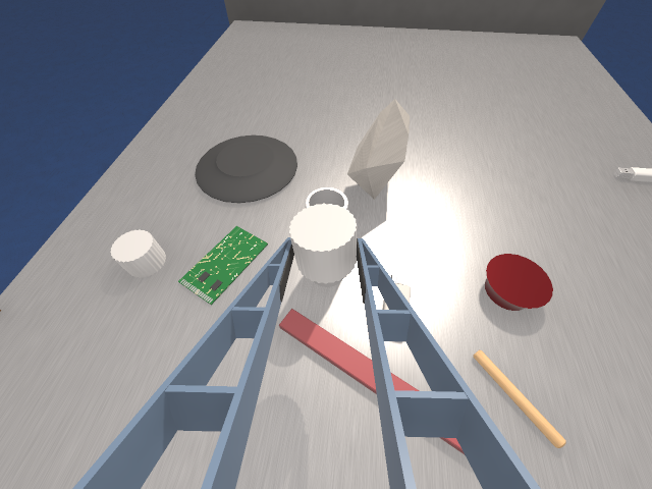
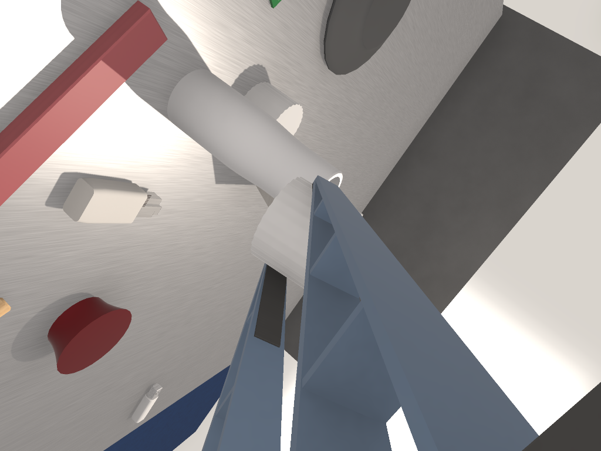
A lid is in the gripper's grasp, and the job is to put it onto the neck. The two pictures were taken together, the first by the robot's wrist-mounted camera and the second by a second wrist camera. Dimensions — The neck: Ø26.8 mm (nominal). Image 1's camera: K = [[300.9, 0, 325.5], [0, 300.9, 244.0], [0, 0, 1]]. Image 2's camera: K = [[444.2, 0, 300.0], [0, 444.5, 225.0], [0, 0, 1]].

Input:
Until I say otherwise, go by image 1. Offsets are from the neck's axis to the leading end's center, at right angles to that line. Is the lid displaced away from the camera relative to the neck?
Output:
No

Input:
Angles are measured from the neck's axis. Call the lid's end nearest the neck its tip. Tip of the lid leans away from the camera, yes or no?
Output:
No

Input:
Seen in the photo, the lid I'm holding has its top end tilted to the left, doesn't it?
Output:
Yes
